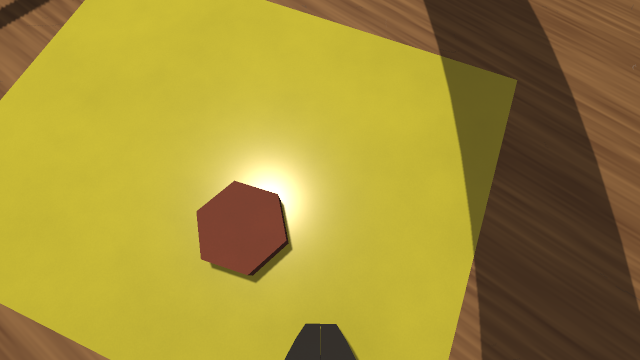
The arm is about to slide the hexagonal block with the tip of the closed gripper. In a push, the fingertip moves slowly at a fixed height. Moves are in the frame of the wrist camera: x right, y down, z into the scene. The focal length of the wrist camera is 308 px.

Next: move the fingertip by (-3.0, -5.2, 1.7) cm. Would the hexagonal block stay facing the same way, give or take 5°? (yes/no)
no
